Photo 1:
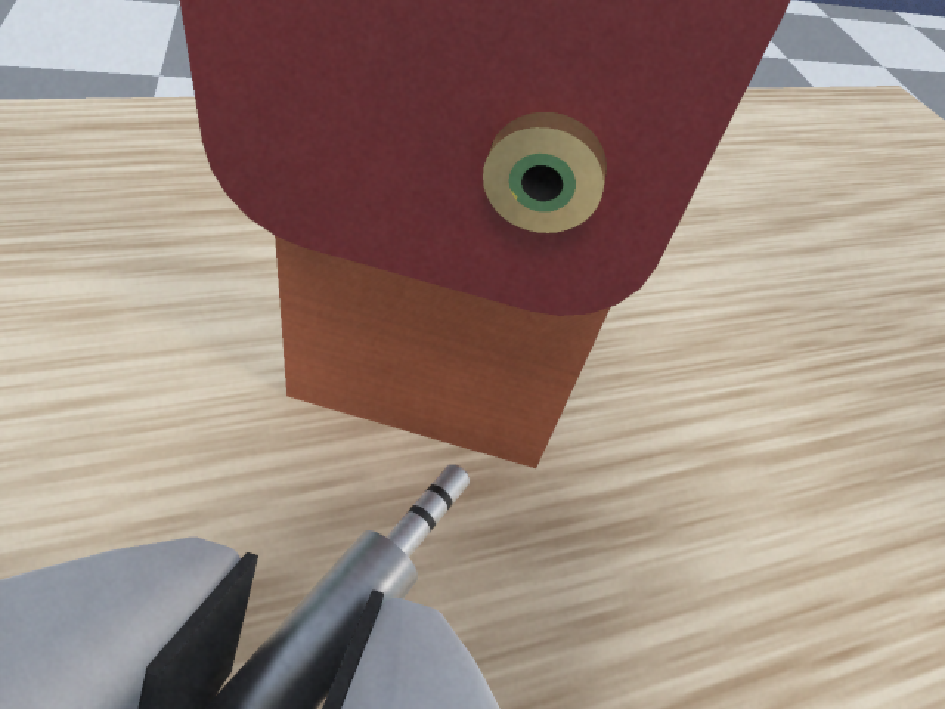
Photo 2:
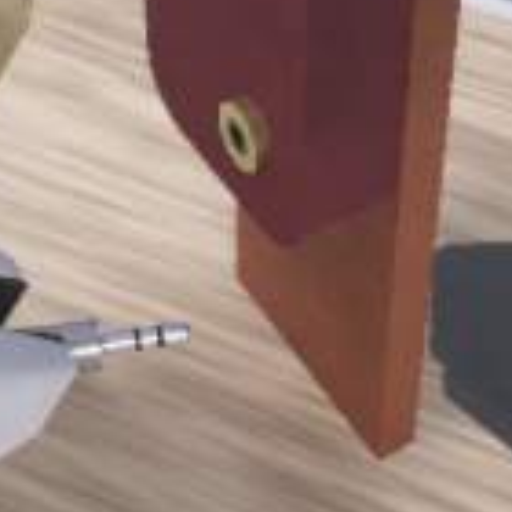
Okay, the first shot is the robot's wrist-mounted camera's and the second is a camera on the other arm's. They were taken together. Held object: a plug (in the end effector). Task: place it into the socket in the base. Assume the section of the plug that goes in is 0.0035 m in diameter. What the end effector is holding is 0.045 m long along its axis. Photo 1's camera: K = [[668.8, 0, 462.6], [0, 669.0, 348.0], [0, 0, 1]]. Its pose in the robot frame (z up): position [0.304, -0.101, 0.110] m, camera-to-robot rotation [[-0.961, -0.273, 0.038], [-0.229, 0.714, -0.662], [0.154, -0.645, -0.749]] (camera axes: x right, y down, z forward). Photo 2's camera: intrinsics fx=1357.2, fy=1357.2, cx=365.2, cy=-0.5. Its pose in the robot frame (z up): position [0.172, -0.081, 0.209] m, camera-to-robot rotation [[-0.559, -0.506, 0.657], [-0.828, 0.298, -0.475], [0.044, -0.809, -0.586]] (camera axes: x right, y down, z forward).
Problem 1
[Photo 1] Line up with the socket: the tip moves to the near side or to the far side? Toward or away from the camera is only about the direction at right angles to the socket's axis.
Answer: near side

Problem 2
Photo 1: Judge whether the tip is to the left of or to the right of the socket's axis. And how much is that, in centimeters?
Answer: 0.0 cm

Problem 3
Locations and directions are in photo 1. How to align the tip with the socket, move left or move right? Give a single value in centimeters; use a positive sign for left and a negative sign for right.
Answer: 0.0

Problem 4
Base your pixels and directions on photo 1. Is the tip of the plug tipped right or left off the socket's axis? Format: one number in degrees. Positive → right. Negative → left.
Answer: +21

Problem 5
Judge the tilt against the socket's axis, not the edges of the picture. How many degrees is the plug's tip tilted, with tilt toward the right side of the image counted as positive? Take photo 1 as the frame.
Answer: 21°
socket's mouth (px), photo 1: (542, 183)
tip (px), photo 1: (460, 472)
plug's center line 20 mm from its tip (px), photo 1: (353, 599)
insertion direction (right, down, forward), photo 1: [0.23, -0.71, 0.66]
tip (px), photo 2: (189, 332)
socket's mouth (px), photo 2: (237, 137)
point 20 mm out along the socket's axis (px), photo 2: (112, 187)
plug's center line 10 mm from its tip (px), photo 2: (126, 340)
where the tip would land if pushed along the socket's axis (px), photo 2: (240, 308)
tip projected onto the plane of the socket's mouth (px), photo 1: (476, 413)
